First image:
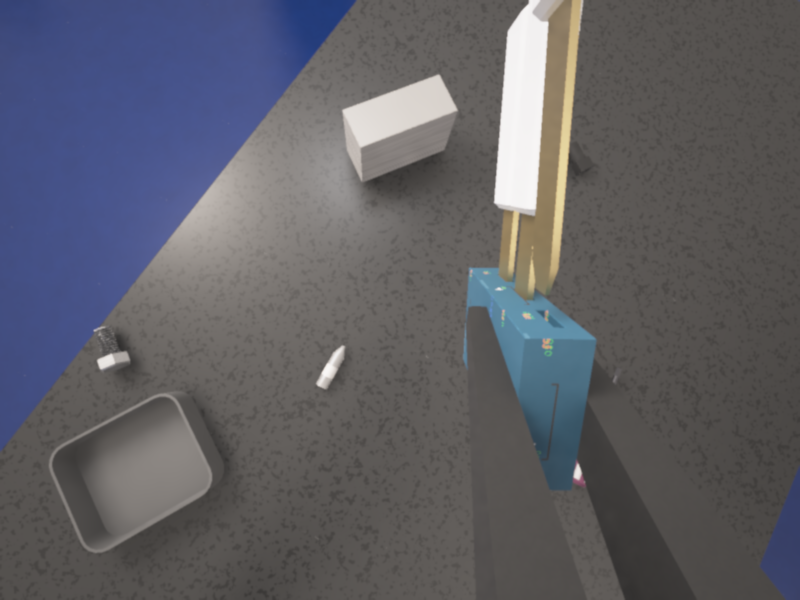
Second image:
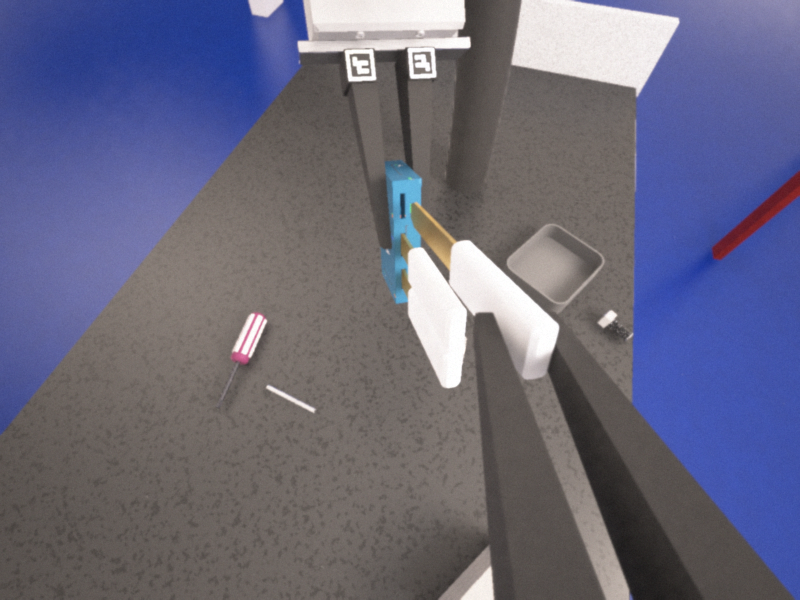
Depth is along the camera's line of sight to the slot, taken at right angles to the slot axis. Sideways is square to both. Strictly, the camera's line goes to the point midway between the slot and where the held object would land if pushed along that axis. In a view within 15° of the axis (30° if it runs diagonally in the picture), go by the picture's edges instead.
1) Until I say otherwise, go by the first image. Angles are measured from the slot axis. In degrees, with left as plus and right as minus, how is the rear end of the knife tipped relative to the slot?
+2°

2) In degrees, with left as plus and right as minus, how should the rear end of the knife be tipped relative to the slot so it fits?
-2°

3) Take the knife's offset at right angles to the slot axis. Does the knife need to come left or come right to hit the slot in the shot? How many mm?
Right, 3 mm

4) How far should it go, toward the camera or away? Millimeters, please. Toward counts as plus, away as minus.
-1 mm

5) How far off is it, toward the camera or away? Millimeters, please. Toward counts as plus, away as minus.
+1 mm
